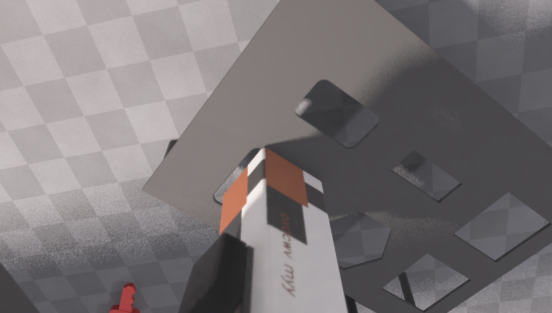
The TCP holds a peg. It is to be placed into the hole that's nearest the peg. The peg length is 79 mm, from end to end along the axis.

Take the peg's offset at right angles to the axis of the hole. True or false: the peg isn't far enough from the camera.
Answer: True

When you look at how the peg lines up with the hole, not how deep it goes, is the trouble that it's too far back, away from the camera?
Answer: No

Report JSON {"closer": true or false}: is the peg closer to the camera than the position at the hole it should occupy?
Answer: {"closer": true}

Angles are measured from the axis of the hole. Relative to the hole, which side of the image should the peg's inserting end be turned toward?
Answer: Right

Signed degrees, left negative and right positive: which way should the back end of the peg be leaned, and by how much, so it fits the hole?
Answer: -2°

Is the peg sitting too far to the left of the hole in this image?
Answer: No

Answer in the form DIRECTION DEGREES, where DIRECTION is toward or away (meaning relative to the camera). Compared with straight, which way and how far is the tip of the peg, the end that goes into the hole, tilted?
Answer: away 3
